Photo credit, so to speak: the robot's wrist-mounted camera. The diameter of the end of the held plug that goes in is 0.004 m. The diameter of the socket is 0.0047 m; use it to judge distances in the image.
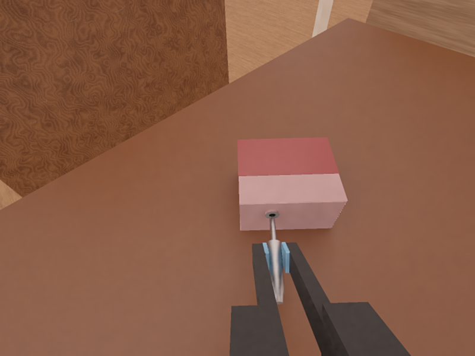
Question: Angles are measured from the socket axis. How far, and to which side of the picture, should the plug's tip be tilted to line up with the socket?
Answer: 2° to the left
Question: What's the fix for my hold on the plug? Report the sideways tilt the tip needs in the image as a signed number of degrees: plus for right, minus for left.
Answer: -2°
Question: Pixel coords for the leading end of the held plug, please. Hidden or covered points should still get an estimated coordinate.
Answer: (272, 218)
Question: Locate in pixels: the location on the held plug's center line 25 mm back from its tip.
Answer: (274, 253)
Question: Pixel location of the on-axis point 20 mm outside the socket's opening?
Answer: (275, 242)
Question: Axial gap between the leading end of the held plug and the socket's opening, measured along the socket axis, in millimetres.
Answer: 2 mm
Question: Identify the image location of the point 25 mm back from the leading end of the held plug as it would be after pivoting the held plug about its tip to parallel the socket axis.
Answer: (276, 253)
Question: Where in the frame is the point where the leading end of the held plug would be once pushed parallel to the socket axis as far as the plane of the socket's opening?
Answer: (271, 216)
